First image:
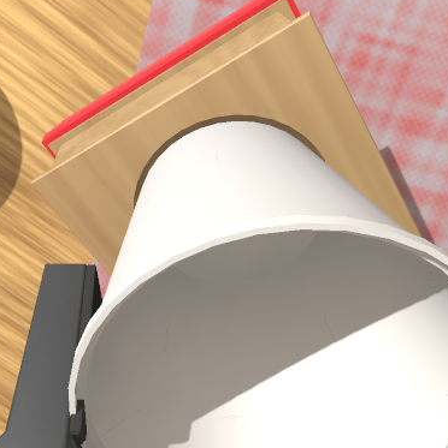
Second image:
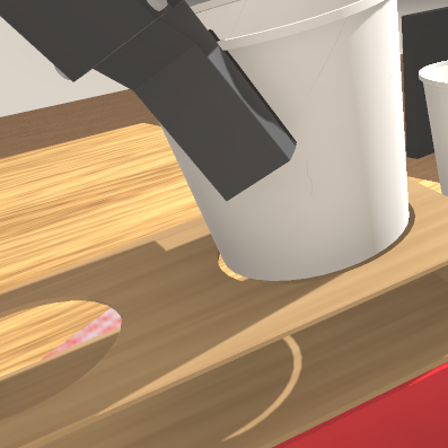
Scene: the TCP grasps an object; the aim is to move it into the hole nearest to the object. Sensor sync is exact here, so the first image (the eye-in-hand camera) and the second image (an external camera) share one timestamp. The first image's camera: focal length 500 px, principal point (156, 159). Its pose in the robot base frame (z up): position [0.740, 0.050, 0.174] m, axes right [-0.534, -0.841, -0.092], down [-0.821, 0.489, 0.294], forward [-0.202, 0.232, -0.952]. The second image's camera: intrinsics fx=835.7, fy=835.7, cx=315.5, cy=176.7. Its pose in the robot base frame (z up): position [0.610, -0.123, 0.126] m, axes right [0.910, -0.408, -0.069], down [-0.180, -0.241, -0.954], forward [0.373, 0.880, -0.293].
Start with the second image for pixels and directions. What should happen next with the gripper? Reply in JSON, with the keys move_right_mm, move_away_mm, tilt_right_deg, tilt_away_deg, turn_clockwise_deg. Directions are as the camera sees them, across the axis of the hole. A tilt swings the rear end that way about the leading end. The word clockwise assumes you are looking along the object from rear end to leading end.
{"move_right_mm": 0.0, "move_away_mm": 0.0, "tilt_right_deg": 0, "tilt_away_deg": 0, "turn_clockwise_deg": 0}
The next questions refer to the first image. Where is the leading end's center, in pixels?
(233, 208)
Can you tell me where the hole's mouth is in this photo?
(233, 208)
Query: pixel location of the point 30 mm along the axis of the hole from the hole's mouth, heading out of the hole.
(252, 279)
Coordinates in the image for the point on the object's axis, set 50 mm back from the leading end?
(271, 351)
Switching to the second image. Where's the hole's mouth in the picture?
(315, 232)
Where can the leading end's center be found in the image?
(314, 231)
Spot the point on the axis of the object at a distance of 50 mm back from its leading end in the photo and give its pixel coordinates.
(269, 52)
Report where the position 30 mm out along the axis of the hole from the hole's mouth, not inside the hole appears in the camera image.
(288, 128)
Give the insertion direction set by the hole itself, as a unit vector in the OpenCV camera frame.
[0.22, 0.91, 0.35]
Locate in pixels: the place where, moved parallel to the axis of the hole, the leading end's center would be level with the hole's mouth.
(315, 232)
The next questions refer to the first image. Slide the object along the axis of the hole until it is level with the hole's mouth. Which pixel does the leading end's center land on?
(233, 208)
